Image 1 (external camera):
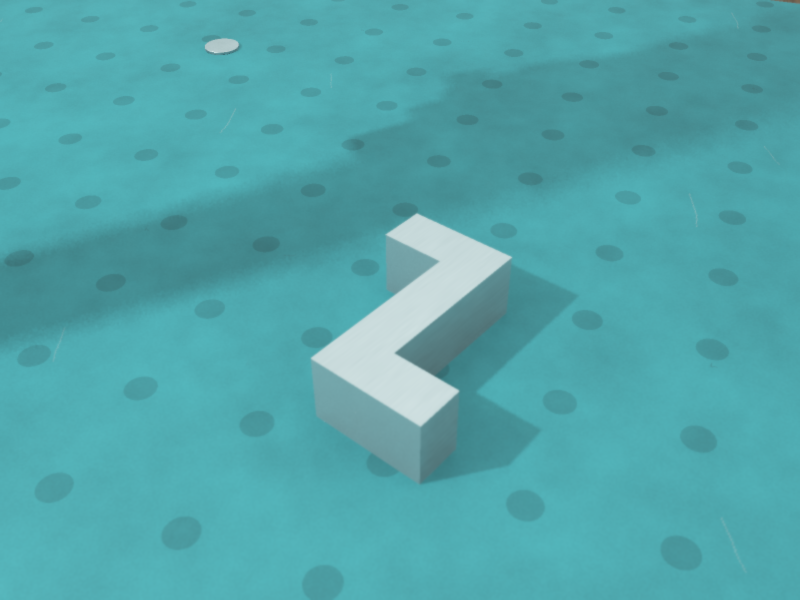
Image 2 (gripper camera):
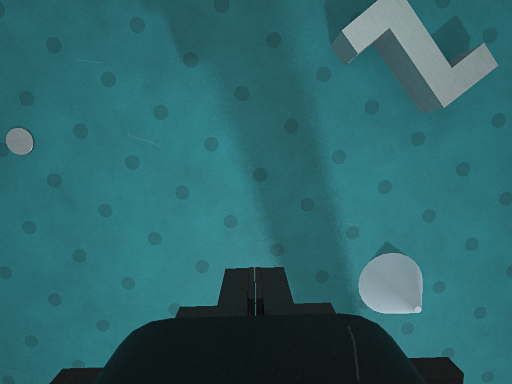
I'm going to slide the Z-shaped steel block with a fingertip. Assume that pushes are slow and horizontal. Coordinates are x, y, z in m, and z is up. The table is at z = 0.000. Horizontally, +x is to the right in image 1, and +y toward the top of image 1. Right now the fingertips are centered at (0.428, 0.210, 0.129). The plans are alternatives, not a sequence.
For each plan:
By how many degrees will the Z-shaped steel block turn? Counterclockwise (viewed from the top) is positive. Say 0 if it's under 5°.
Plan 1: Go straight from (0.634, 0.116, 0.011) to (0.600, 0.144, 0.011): 23
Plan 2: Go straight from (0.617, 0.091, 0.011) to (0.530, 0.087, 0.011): -46
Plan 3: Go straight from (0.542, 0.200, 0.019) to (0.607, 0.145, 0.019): -37
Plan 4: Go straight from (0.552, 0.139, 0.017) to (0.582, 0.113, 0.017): 0
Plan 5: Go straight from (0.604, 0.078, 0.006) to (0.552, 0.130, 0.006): -38
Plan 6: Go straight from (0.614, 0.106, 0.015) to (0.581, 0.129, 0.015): 31
